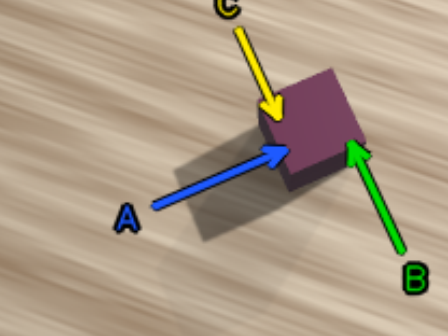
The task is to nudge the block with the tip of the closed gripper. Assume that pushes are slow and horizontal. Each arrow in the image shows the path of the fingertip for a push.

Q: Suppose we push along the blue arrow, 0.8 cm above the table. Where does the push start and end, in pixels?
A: From (155, 206) to (284, 150)

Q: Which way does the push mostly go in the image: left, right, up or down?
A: right

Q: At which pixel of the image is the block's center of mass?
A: (309, 132)

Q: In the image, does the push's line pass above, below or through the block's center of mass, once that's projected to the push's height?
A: Through it

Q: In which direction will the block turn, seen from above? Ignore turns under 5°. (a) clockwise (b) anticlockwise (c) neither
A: c
